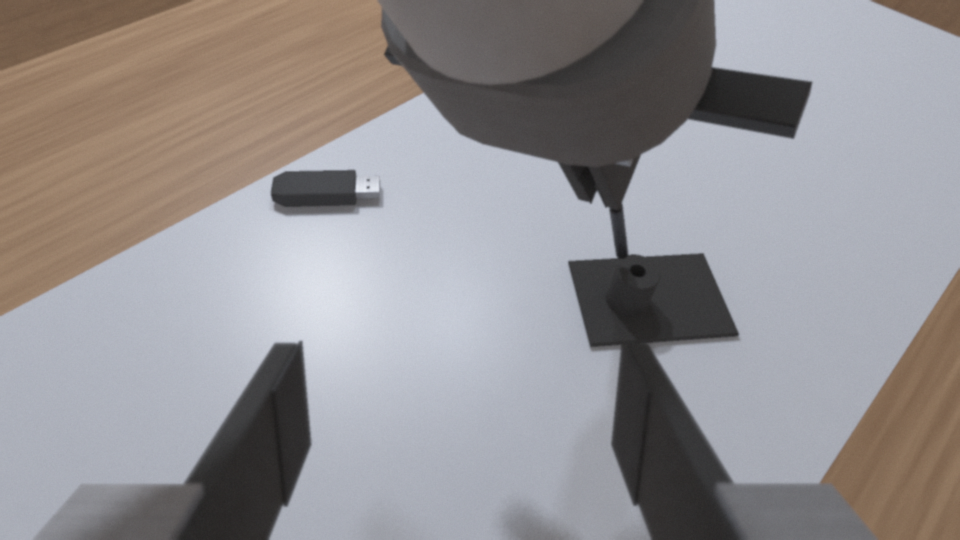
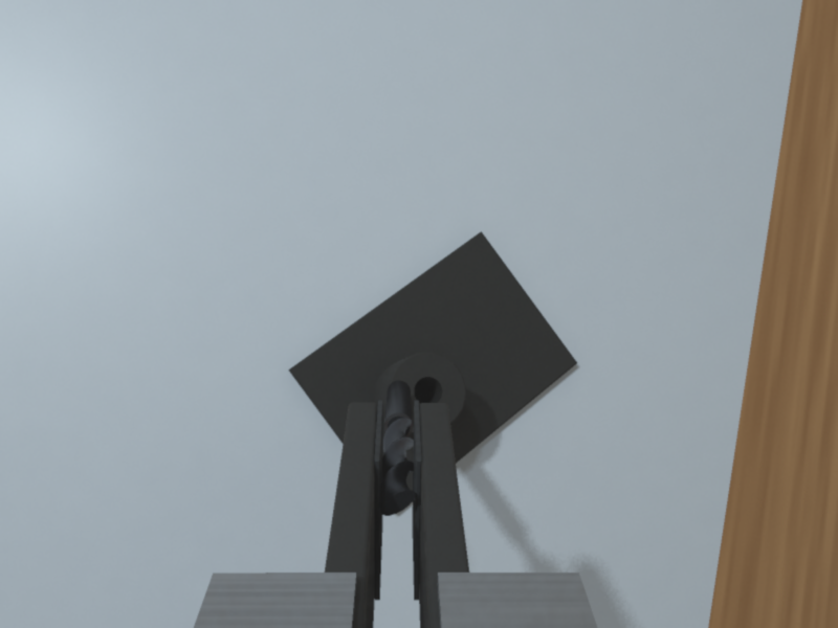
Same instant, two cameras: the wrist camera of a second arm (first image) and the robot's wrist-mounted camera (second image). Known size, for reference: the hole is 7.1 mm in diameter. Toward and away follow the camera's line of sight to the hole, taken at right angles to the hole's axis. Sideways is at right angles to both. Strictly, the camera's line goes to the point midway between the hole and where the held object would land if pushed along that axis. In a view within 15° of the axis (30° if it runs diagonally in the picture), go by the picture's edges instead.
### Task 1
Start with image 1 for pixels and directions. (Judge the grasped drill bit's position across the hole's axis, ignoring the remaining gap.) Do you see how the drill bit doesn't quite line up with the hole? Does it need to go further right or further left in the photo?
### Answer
It needs to go further right.
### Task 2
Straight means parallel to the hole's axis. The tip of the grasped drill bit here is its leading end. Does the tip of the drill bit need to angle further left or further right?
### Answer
Further left
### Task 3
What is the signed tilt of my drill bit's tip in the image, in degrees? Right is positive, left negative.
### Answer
13°
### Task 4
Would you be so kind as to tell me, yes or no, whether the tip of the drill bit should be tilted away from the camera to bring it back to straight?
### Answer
No
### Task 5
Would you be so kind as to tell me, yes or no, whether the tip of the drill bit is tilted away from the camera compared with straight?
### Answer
Yes
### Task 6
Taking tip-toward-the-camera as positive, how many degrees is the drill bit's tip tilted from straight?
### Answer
-14 degrees
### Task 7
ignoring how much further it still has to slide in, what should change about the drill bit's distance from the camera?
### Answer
make it closer
